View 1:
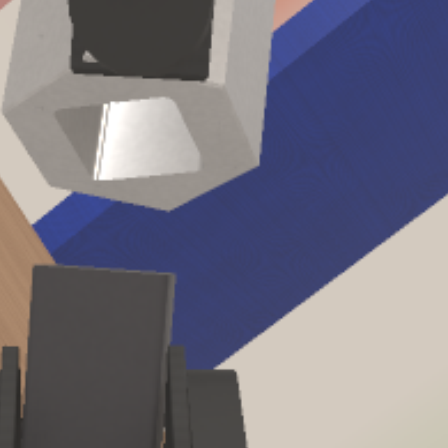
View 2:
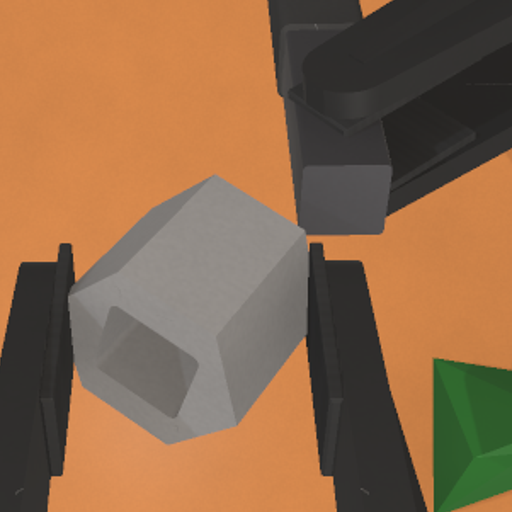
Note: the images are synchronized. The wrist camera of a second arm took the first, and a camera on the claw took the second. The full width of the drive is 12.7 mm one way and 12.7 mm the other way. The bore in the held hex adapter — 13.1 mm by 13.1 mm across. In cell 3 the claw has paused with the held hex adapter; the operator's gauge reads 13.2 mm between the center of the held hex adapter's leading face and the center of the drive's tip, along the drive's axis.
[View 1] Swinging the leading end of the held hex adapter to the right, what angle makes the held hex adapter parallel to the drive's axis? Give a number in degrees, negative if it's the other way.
3
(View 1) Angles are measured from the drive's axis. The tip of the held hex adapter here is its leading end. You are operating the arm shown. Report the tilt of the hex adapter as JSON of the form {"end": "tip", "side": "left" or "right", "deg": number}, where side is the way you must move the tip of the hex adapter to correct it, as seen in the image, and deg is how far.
{"end": "tip", "side": "right", "deg": 3}
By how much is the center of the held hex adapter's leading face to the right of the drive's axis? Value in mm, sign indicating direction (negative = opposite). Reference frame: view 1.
1
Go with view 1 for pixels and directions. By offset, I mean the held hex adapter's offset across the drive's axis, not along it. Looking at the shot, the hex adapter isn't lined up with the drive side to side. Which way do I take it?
Left
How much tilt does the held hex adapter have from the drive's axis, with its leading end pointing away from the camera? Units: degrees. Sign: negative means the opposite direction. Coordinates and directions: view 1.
-31
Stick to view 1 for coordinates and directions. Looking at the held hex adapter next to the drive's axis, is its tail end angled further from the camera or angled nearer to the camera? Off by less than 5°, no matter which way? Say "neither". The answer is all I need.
further
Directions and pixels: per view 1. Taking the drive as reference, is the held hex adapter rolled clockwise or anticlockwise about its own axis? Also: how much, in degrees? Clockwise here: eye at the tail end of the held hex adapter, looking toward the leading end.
17° clockwise
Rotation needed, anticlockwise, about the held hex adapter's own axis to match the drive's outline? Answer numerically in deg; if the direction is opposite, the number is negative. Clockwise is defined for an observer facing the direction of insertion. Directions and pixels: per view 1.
17
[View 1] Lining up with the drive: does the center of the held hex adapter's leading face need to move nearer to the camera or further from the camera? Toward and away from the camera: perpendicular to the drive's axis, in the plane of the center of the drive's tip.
nearer
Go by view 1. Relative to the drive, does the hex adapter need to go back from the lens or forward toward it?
Forward toward the lens, 16 mm.
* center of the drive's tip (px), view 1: [106, 269]
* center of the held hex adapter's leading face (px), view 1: [130, 140]
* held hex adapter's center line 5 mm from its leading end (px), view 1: [136, 101]
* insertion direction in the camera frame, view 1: [-0.07, 0.99, 0.13]
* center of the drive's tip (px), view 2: [344, 201]
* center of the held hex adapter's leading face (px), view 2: [235, 260]
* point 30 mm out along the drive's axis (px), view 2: [368, 345]
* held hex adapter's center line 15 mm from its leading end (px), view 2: [178, 324]
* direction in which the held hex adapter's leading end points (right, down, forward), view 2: [0.52, -0.58, 0.63]
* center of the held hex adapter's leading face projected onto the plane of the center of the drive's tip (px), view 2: [232, 202]
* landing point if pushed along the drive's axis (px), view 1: [121, 267]
